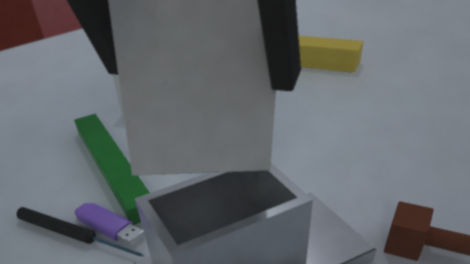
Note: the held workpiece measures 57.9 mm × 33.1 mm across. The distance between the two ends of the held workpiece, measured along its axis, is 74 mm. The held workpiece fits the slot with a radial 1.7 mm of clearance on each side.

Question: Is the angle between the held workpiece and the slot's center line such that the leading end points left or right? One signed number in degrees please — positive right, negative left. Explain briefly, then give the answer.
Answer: Leading end at (200, 157)
50 mm back along its center line: (196, 33)
If it were straight, that would be at (185, 39)
The difference has a component of 10.5 px right
At about 2.68 px/mm, that's 10.5 / 2.68 = 3.9 mm
Its top leans asin(3.9 / 50) = 4° that way, so its leading end points left
So: -4
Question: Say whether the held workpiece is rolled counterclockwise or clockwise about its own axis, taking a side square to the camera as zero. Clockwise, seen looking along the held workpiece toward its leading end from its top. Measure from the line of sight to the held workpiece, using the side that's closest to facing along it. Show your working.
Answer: Across its leading end, its midline runs from (136, 159) to (262, 155)
Square to the camera, that would run from (136, 159) to (262, 156)
So it's rolled about 2° counterclockwise
So: counterclockwise
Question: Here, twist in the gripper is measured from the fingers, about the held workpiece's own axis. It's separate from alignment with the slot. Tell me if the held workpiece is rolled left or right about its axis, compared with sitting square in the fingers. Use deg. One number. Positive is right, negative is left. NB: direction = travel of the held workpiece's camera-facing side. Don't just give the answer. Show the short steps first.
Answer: Across its leading end, its midline runs from (136, 159) to (262, 155)
Square in the fingers, that would run from (146, 147) to (259, 168)
So it's rolled about 29° right
So: 29
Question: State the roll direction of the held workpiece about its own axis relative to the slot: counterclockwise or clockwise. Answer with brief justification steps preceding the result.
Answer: Across its leading end, its midline runs from (136, 159) to (262, 155)
Matched to the slot, that would run from (139, 169) to (254, 146)
So it's rolled about 22° clockwise
So: clockwise
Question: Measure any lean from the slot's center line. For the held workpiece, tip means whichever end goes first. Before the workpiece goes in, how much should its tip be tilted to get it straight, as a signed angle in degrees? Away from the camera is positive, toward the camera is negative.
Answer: +9°
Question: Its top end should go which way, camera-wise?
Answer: Toward the camera.
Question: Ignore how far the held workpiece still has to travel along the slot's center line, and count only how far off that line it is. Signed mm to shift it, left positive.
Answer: -7.9 mm
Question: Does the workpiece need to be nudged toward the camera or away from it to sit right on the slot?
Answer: Toward it
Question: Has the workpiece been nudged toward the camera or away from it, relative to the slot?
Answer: Away from it
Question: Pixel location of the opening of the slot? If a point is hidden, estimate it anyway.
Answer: (221, 199)
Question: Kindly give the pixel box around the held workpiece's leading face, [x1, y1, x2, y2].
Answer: [133, 142, 268, 175]
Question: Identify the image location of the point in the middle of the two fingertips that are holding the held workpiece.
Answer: (198, 71)
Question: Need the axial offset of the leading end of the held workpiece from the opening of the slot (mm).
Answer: 19.5 mm
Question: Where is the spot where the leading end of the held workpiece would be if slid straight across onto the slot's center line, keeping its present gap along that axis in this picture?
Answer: (218, 163)
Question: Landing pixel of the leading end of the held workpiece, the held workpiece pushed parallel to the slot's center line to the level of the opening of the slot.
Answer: (204, 192)
